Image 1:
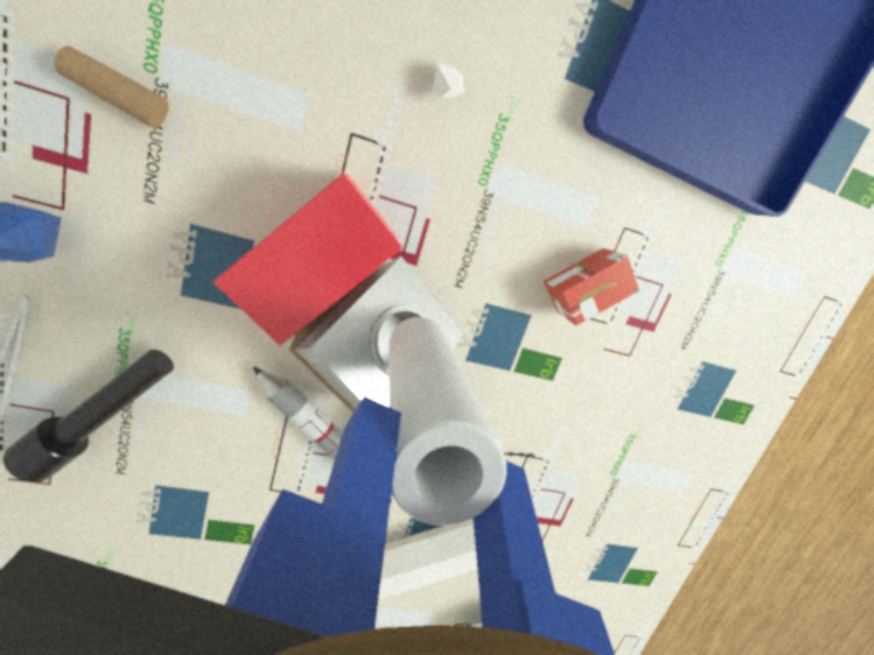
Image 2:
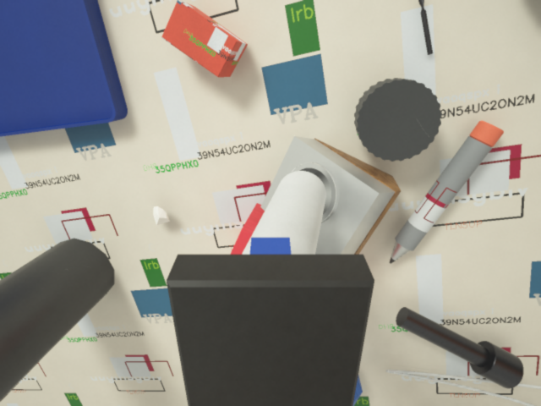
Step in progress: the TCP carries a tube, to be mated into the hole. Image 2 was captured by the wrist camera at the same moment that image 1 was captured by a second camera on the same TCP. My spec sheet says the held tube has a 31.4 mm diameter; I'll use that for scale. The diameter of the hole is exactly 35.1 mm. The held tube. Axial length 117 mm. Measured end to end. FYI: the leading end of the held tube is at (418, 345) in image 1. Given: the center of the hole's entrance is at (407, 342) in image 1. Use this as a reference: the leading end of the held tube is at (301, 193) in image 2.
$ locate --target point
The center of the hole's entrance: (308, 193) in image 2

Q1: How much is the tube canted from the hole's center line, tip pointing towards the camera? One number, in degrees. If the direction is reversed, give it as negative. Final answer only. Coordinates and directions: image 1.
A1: -29

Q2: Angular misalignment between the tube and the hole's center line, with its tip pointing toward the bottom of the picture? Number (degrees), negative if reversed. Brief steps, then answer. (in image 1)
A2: Tip at (418, 345)
50 mm back along its center line: (426, 381)
If it were straight, that would be at (479, 342)
The difference has a component of 34.7 px toward the bottom of the picture
At about 2.37 px/mm, that's 34.7 / 2.37 = 14.6 mm
Its rear end leans asin(14.6 / 50) = 17° that way, so its tip points toward the top of the picture
So: -17

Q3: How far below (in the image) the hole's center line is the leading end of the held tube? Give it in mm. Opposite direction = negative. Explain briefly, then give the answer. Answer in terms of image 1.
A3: Tip at (418, 345), hole at (407, 342)
Gap along the axis ≈ 11.4 mm
Pushed straight in, it lands at (407, 346)
Its miss has a component of 4.4 px toward the bottom of the picture
Scale that way ≈ 1.81 px/mm
Offset = 4.4 / 1.81 = 2.4 mm
So: 2.4

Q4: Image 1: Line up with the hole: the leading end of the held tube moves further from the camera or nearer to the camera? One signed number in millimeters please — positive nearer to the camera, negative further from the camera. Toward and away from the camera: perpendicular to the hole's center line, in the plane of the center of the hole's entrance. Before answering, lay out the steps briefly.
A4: Image 1: tip at (418, 345), hole at (407, 342)
Image 2: tip at (301, 193), hole at (308, 193)
Let g be the gap along the axis, d the offset away from image 1's camera, and s the offset downward in image 1
s ≈ 2.4 mm
In image 1 it looks 5.7 mm out along the axis: 0.51 g + 0.86 d - 0.01 s = 5.7
In image 2 it looks -0.4 mm across the axis (down is positive): -0.98 d - 0.19 s = -0.4
Solving: g = 11.3 mm, d = -0.1 mm
So: -0.1
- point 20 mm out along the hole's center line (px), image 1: (426, 340)
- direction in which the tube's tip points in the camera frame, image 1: [-0.11, -0.25, 0.96]
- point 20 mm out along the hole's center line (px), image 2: (290, 195)
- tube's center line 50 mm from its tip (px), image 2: (287, 233)
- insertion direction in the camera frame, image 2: [0.65, -0.06, 0.76]
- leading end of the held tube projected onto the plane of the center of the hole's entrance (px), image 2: (311, 193)

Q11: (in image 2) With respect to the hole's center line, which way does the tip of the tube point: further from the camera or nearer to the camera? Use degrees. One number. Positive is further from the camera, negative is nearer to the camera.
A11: 24

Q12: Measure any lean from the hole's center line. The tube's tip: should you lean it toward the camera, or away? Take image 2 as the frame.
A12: toward
